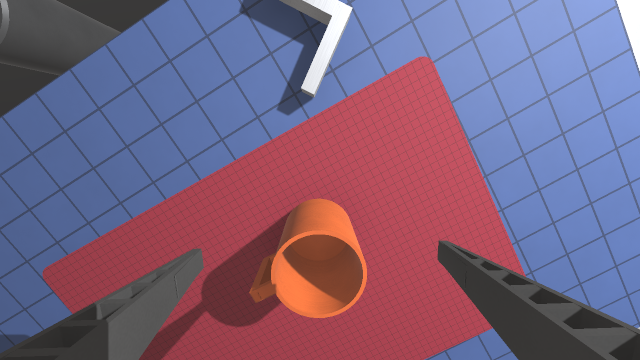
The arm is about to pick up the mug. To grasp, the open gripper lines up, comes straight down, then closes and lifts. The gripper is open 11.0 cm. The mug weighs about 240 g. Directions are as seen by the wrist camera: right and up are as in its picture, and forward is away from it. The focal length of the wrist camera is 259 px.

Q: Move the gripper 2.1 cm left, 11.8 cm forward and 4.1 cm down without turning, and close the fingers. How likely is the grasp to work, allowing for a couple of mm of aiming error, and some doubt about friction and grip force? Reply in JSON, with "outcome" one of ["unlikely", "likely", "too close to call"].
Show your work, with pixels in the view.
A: Open fingertips: (238, 263) and (357, 259)
Their height above the table: 7.6 cm
Way in: a finger hits the mug at (361, 267).
Answer: {"outcome": "unlikely"}

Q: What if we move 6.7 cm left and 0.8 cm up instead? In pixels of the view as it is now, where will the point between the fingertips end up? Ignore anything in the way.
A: (177, 237)

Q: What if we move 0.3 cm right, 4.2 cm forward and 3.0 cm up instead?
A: (325, 187)

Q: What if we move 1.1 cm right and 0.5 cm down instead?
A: (344, 264)

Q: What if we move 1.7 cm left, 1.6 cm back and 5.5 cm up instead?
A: (278, 130)

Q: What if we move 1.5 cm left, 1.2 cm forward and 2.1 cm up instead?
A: (290, 206)

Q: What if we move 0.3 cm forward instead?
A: (320, 252)

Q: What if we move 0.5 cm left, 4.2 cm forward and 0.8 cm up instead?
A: (312, 222)

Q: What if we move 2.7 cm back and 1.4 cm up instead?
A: (320, 237)
